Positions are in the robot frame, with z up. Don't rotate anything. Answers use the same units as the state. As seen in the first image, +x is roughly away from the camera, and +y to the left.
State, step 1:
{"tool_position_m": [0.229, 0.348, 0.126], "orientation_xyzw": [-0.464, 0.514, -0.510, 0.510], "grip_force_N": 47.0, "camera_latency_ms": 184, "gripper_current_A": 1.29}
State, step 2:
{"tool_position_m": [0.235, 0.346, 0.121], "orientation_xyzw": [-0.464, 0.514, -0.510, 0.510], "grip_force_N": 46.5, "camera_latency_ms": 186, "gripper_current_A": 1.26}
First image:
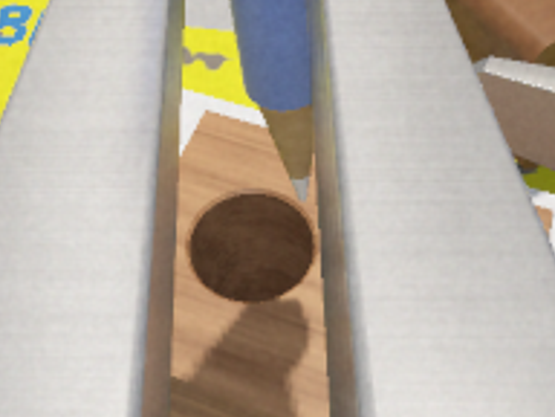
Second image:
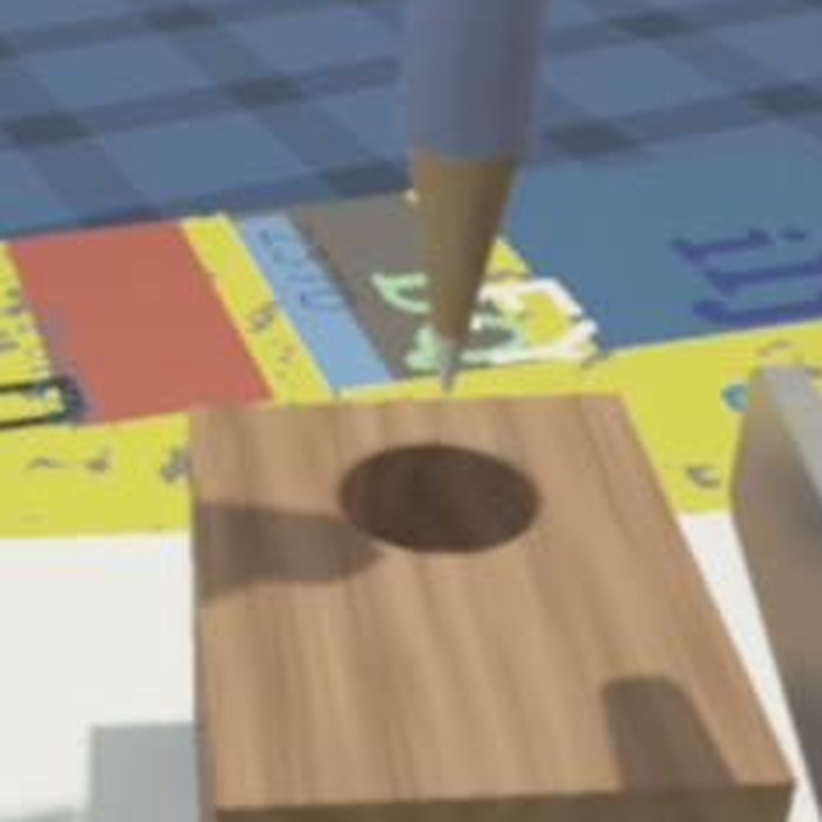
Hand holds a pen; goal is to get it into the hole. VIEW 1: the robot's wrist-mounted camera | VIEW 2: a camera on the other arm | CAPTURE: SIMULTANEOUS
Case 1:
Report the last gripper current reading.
1.26 A
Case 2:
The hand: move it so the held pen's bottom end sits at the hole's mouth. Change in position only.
[0.005, 0.007, -0.015]
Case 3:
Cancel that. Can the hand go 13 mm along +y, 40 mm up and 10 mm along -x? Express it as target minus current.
[-0.010, 0.013, 0.040]
